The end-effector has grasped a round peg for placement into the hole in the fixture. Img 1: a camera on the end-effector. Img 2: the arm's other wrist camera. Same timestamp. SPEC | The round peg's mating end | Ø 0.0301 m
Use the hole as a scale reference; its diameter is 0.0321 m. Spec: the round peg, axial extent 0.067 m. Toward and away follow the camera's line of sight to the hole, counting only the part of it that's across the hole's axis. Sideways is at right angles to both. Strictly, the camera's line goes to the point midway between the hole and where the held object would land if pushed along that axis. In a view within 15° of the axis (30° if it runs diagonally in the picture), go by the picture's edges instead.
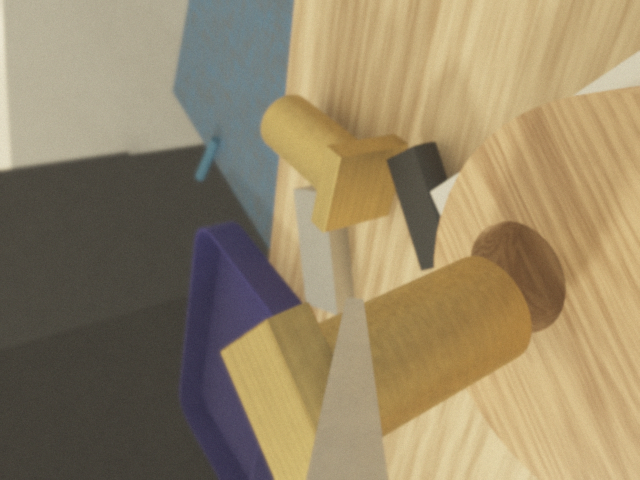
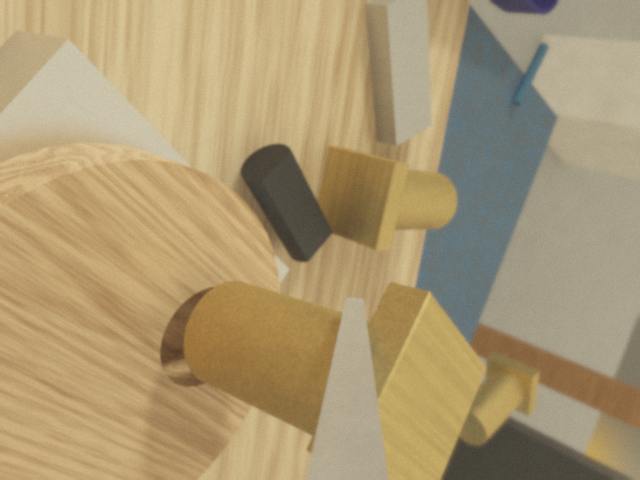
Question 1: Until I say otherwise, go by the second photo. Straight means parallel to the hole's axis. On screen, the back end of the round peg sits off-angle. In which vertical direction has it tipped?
Up
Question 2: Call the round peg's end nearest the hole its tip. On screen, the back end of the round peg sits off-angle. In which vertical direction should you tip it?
Down
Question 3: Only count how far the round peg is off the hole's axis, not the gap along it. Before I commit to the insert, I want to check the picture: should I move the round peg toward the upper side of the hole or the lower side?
Move it toward the lower side in the picture.
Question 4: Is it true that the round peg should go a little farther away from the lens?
Yes
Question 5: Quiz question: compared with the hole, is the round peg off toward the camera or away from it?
Toward it
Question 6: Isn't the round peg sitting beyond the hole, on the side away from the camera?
No
